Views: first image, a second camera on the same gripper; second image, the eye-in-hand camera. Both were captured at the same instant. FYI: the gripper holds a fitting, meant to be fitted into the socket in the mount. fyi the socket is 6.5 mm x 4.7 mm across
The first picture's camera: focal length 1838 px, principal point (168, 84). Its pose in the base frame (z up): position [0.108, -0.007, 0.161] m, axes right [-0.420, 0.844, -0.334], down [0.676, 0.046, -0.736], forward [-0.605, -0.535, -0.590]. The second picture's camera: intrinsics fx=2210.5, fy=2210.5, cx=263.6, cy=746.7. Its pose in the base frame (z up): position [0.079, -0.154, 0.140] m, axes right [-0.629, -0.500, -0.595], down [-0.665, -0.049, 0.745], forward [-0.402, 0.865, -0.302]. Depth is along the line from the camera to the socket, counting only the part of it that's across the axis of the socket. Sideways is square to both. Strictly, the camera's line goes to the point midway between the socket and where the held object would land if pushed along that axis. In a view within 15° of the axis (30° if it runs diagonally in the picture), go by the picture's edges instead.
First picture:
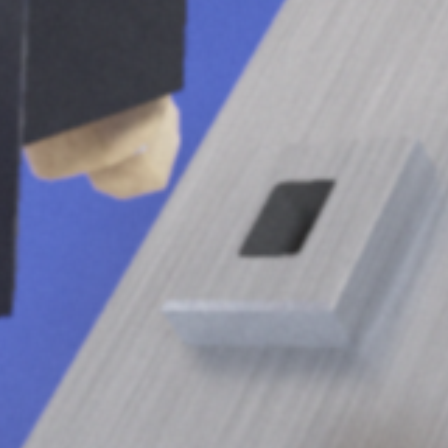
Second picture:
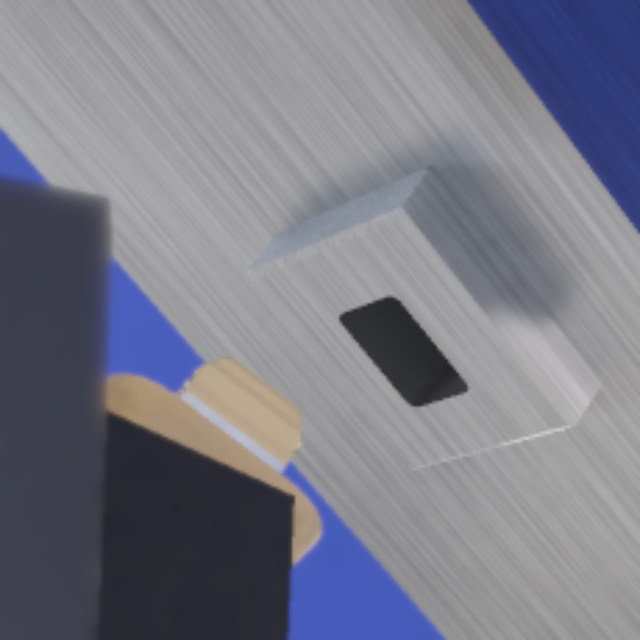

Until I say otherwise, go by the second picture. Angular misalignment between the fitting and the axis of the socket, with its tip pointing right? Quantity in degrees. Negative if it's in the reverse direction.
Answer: -2.4
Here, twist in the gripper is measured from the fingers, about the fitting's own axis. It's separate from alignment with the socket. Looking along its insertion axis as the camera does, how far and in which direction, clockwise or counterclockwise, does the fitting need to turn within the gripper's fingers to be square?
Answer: It needs to turn 28.0° clockwise in the fingers.
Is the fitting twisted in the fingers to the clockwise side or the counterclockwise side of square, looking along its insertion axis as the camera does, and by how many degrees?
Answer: the counterclockwise side, 28.0 degrees
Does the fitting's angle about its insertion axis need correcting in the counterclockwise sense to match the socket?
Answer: No.
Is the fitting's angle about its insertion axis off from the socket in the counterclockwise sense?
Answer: Yes.
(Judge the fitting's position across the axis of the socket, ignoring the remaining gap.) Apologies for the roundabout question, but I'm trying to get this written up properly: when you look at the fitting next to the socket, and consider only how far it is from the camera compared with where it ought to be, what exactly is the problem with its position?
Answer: It's too close to the camera
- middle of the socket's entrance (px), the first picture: (286, 218)
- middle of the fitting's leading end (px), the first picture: (149, 170)
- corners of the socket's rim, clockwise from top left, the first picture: (275, 181), (338, 178), (298, 256), (234, 257)
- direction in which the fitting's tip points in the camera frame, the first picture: [0.44, 0.77, 0.47]
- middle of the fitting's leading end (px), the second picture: (253, 395)
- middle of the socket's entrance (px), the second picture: (403, 353)
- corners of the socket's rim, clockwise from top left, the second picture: (335, 316), (394, 293), (472, 390), (412, 409)
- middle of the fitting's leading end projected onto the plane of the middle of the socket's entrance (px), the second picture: (355, 260)
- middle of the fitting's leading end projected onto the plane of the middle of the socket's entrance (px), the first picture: (227, 287)
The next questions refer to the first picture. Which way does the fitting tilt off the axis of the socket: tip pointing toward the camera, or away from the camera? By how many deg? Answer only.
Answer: 1.6 degrees toward
